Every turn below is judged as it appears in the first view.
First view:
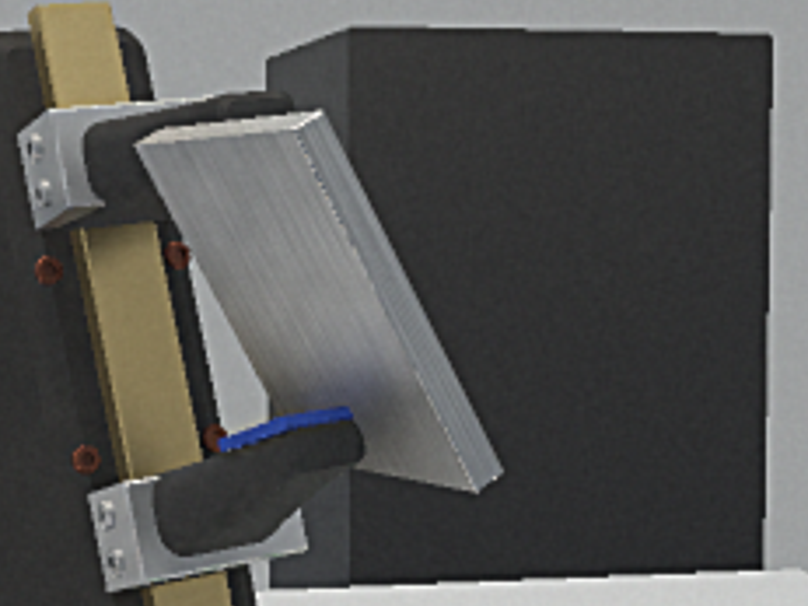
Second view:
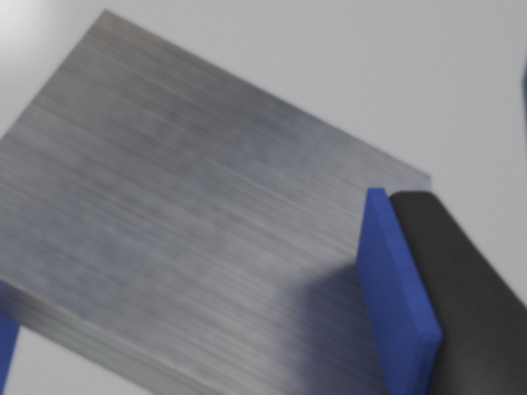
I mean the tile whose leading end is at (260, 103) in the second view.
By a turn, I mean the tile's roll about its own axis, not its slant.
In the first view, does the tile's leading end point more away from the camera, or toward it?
toward

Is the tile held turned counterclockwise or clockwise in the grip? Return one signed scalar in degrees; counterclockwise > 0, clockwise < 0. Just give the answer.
23
